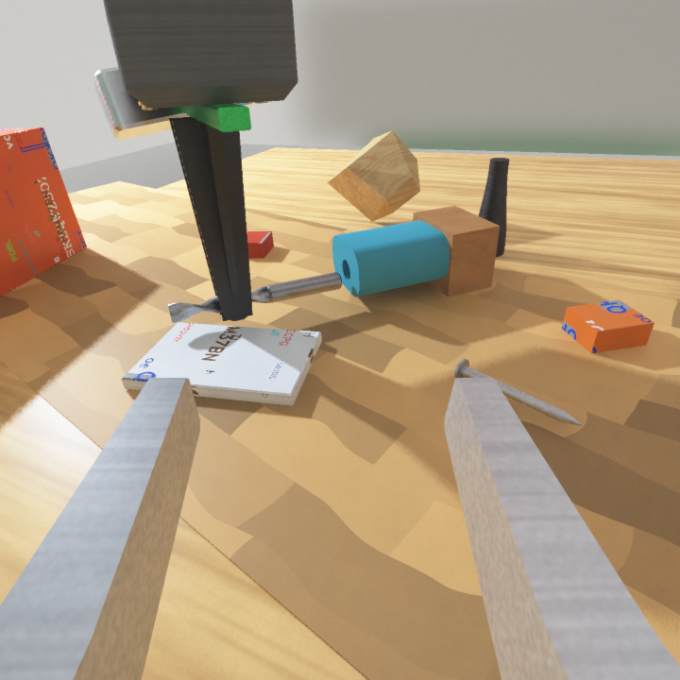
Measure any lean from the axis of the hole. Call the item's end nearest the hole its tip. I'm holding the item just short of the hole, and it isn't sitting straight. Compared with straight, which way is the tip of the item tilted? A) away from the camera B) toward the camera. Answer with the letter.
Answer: A

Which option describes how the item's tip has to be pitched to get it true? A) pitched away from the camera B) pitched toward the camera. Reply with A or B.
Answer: B

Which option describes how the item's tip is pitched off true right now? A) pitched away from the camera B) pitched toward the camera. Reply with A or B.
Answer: A

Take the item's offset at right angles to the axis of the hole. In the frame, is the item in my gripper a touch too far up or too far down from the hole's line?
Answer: down
